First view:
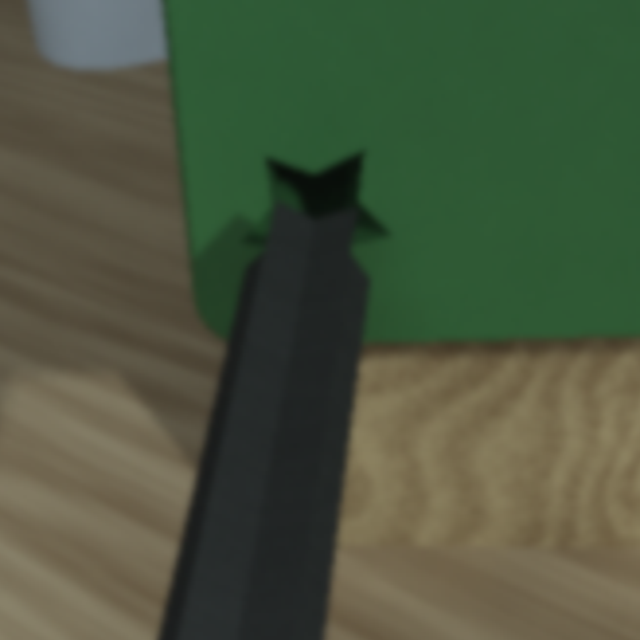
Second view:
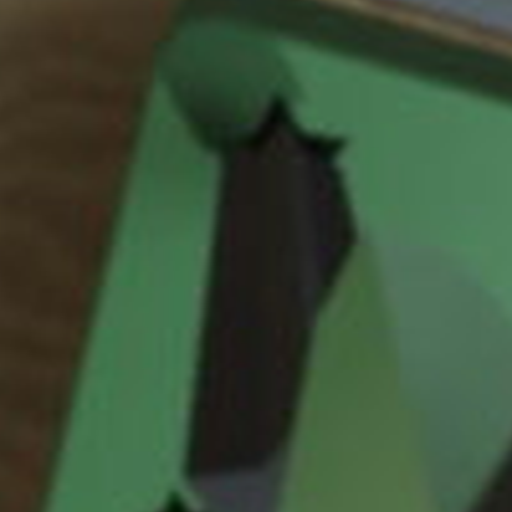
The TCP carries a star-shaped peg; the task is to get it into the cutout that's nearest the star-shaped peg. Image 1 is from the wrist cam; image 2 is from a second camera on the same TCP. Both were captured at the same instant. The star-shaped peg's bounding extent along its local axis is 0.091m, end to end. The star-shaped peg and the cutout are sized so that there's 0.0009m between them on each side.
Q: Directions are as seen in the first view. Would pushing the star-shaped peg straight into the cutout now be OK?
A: Not yet. Turn the star-shaped peg 8° counterclockwise, as seen from its back end. Then guide it straight in.
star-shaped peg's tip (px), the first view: (310, 254)
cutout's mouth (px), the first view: (315, 216)
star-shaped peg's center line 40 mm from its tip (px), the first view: (259, 528)
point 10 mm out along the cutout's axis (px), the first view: (308, 270)
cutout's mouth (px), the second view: (280, 165)
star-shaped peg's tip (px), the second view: (280, 179)
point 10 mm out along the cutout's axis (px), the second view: (281, 186)
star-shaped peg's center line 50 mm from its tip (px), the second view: (287, 309)
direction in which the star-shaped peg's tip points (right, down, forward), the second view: [-0.06, -0.34, 0.94]
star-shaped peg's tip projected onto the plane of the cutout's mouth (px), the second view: (280, 165)
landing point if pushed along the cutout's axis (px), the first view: (314, 217)

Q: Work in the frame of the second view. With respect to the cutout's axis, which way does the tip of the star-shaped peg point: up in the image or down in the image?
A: down

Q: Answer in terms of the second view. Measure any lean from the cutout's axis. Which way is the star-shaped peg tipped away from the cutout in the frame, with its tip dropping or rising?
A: dropping
